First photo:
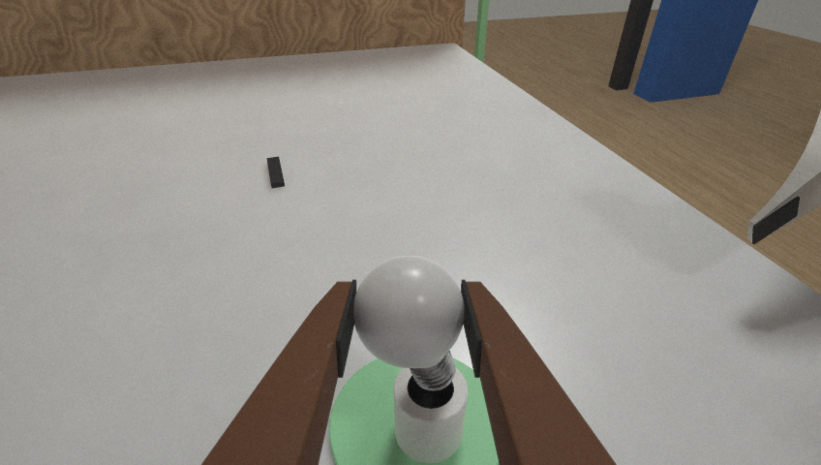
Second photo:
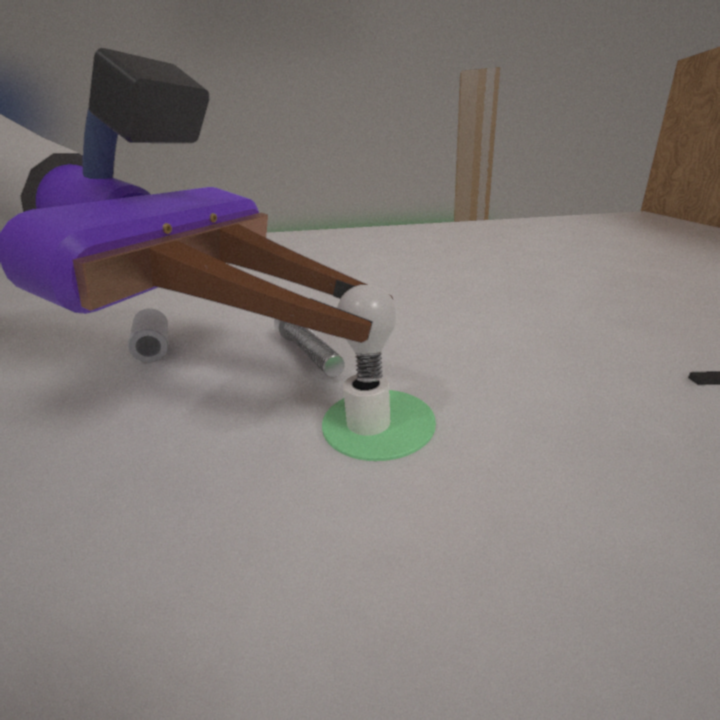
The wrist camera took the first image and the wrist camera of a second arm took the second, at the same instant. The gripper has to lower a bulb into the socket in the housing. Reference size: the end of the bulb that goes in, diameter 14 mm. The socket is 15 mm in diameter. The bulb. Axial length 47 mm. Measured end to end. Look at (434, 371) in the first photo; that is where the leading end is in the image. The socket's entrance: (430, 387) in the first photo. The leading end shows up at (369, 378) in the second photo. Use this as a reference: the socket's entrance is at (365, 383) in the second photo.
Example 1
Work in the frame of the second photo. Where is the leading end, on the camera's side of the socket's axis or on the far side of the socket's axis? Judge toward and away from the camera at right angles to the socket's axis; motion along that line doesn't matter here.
camera's side
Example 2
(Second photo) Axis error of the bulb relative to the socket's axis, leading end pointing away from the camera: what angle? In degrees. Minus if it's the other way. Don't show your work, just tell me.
-16
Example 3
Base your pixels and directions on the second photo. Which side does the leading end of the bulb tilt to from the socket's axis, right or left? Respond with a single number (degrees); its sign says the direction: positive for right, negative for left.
-1
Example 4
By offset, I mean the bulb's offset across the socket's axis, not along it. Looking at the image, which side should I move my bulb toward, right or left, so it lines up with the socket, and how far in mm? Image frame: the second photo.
Left, 2.1 mm
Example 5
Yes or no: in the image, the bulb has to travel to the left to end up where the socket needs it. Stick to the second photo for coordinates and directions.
Yes
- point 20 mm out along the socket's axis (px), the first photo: (432, 346)
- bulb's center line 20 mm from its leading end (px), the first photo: (419, 335)
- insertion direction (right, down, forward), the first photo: [0.00, 0.80, 0.60]
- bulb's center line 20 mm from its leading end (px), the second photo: (367, 339)
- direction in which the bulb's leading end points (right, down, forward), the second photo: [0.06, 0.98, 0.19]
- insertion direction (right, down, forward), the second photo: [0.07, 0.89, 0.46]
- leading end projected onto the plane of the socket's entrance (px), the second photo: (370, 385)
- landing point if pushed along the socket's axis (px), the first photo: (434, 380)
